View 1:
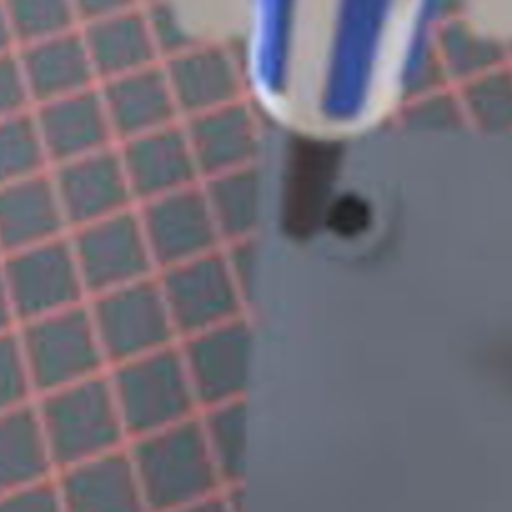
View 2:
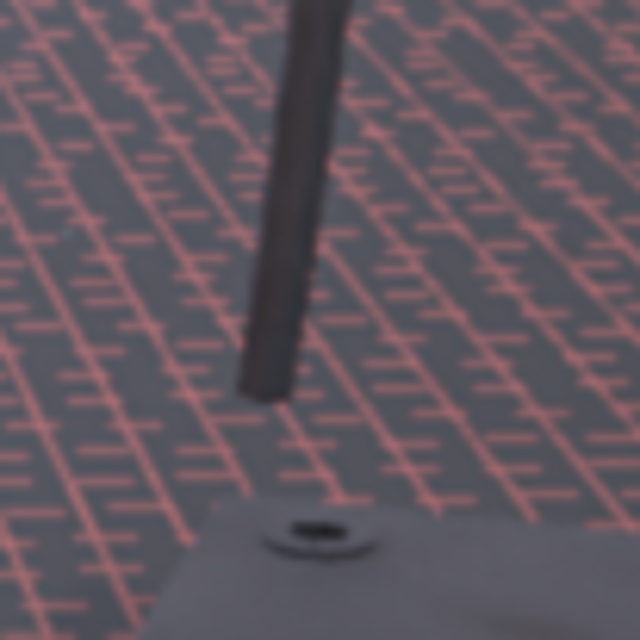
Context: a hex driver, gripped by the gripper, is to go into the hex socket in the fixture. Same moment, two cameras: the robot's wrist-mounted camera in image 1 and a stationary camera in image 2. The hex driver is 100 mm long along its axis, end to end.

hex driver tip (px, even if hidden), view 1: (302, 218)
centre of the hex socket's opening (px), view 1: (348, 215)
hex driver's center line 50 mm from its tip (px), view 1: (326, 82)
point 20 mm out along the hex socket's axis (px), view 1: (346, 177)
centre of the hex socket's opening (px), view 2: (318, 531)
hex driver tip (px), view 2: (265, 396)
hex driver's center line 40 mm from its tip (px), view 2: (312, 55)
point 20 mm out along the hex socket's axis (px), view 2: (326, 366)
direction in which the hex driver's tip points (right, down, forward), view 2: [-0.06, 0.94, 0.34]
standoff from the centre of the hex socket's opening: 17.5 mm
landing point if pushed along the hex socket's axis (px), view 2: (259, 540)
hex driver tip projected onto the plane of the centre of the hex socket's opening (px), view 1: (307, 249)
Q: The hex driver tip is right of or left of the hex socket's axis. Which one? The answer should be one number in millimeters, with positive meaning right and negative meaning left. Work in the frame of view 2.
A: -6.7
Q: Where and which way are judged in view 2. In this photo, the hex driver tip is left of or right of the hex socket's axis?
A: left
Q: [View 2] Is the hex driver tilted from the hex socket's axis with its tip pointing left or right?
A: left
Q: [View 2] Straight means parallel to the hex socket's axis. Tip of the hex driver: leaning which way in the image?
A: Left
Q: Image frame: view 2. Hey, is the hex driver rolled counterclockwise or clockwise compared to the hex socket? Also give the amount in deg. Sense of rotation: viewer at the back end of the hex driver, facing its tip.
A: 0 deg
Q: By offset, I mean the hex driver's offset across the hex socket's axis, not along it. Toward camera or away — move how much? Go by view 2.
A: 3.9 mm away from the camera.
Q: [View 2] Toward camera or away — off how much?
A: 3.9 mm toward the camera.
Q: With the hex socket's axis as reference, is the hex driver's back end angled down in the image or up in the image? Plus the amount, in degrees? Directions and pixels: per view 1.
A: up, 2 deg
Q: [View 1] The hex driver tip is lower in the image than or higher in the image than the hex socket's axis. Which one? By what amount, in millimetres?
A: lower, 5.0 mm
